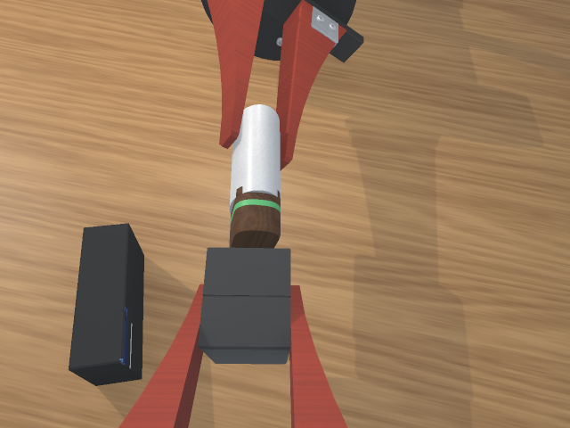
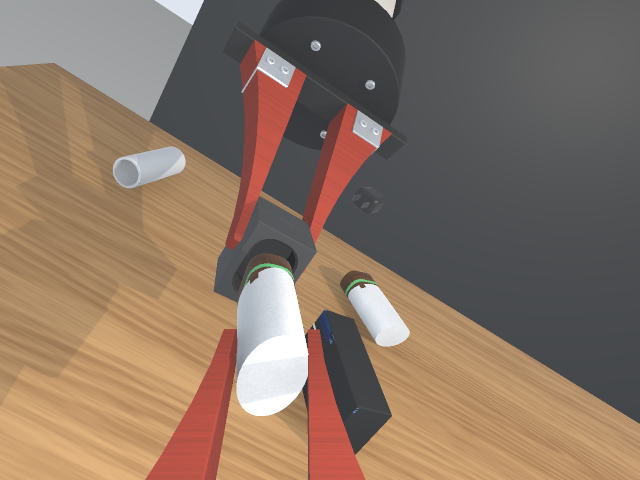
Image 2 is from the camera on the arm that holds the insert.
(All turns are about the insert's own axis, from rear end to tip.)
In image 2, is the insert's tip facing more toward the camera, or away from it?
away
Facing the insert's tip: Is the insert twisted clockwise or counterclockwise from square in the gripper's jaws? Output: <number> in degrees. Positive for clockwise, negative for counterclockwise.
-20
